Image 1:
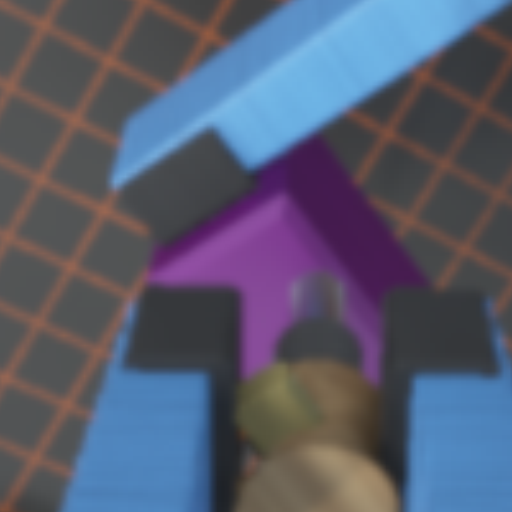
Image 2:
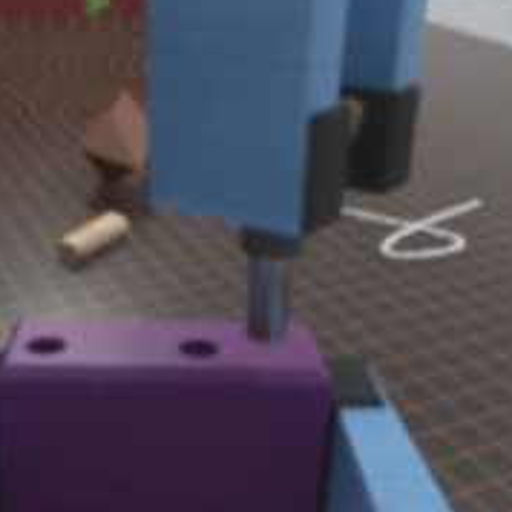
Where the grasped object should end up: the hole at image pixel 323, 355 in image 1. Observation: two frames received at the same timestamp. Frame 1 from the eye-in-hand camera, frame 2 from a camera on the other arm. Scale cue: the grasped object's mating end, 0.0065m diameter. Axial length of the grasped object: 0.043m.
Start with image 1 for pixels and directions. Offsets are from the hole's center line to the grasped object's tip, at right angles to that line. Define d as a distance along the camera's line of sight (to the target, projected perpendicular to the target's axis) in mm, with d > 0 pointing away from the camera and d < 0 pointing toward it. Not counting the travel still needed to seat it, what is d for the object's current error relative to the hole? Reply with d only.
-11.8
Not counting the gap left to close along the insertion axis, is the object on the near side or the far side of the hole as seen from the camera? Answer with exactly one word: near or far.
near
